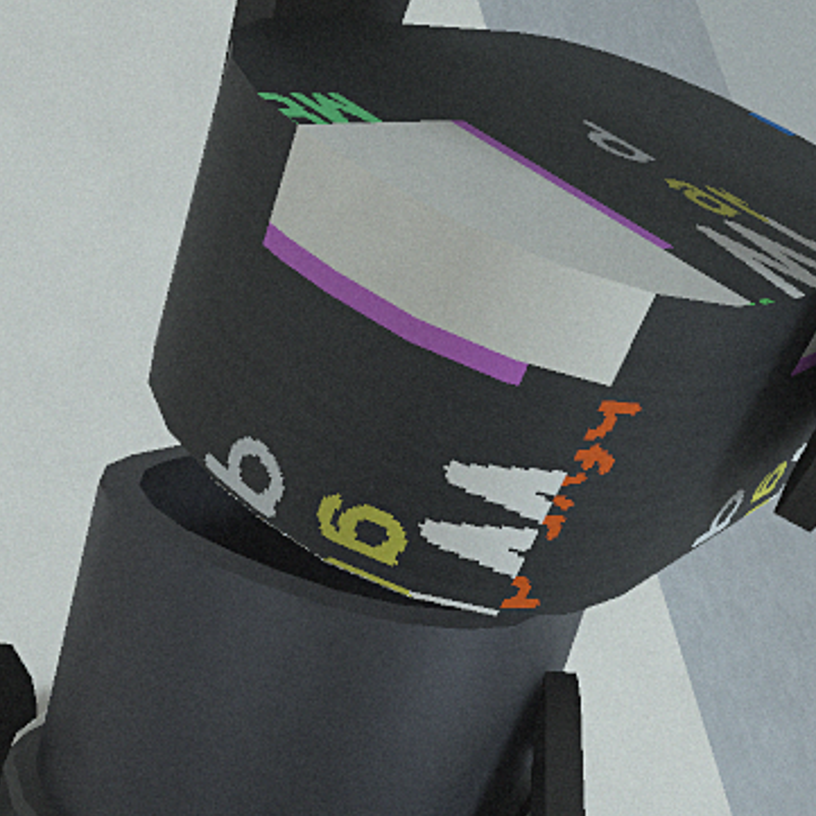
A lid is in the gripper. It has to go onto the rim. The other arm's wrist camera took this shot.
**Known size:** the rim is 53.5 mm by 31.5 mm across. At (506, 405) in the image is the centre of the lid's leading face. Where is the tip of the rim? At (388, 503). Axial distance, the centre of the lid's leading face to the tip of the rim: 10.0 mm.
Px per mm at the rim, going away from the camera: 3.2
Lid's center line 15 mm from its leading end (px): (586, 226)
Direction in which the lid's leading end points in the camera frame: [-0.33, 0.78, 0.54]

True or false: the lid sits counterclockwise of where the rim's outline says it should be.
False.

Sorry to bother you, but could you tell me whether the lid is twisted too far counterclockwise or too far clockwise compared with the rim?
Clockwise

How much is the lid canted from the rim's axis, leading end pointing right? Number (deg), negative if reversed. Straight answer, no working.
-5

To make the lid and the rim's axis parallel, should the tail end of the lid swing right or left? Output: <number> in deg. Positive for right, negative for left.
-5

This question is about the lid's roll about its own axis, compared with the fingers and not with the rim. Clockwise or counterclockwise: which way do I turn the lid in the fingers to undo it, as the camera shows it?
counterclockwise

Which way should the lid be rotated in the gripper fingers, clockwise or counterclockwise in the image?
Counterclockwise
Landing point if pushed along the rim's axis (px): (468, 525)
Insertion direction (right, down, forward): [-0.28, 0.92, 0.27]

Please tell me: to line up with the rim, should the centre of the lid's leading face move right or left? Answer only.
Left

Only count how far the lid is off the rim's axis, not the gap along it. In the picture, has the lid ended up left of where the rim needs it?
No

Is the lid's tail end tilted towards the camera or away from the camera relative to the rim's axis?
Towards

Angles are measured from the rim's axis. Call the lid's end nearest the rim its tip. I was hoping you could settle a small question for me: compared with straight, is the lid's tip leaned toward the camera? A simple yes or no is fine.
No

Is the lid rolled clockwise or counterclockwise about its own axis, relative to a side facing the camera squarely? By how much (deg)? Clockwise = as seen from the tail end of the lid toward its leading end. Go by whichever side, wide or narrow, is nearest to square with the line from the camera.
25° clockwise
